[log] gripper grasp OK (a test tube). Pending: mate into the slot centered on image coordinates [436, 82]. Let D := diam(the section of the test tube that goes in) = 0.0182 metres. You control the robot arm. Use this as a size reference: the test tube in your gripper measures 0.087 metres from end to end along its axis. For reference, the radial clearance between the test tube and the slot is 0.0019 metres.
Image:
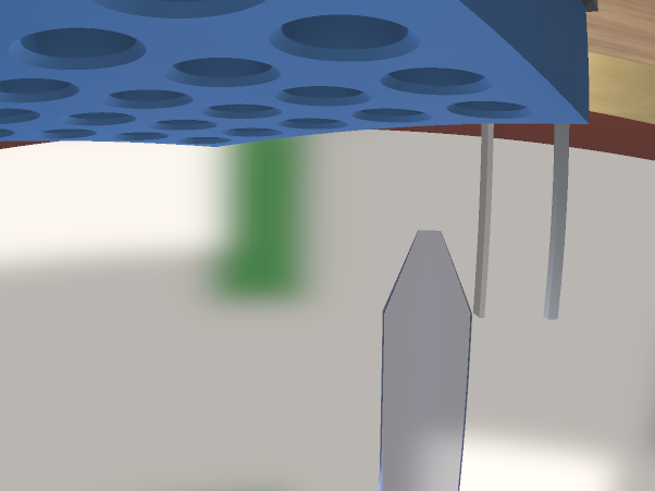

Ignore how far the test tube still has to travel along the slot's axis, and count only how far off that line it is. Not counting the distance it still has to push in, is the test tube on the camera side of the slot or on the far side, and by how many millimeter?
On the camera side, 14.8 mm.
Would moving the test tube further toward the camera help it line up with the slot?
No
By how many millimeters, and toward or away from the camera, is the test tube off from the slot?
14.8 mm toward the camera.
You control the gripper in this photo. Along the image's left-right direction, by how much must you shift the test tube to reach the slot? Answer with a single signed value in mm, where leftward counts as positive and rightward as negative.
-0.7 mm
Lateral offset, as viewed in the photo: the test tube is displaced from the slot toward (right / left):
Left
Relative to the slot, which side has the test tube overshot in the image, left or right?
Left
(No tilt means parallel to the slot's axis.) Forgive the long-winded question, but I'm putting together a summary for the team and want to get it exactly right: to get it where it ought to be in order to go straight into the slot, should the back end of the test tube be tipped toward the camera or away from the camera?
Away
